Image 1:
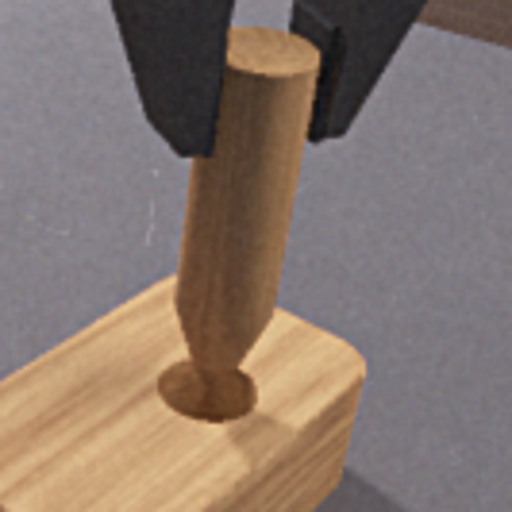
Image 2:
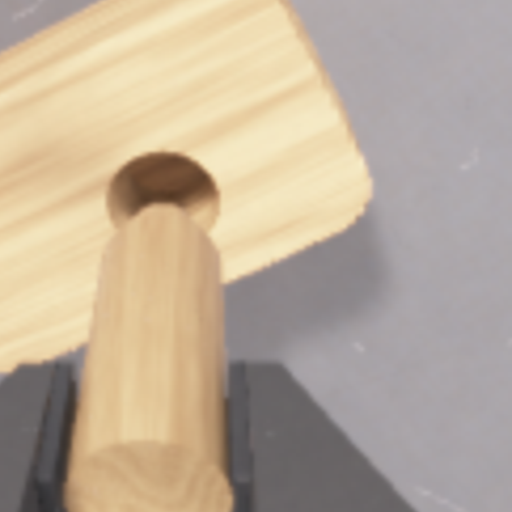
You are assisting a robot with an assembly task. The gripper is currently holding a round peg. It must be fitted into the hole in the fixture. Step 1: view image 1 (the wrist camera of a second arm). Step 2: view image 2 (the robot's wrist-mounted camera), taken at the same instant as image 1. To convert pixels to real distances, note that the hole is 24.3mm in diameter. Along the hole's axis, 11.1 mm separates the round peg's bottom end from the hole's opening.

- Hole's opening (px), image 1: (208, 389)
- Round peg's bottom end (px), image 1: (216, 354)
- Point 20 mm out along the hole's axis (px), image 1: (218, 320)
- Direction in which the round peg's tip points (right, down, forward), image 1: [-0.12, 0.82, 0.56]
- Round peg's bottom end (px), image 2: (163, 232)
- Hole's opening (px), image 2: (163, 203)
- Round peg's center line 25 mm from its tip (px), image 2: (159, 300)
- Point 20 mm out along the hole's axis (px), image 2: (160, 251)
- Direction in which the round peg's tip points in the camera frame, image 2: [-0.02, -0.33, 0.95]
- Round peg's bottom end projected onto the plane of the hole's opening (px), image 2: (164, 206)
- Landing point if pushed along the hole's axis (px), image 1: (210, 391)

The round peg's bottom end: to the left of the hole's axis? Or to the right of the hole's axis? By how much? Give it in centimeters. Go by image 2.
Right, 0.04 cm

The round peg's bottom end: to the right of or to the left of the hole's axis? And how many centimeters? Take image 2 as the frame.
Right, 0.04 cm

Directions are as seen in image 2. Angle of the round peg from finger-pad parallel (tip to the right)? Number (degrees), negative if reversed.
0

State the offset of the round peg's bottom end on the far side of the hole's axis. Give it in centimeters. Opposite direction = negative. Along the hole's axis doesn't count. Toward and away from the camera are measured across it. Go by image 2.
0.08

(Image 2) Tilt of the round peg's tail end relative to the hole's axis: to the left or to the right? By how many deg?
0 deg
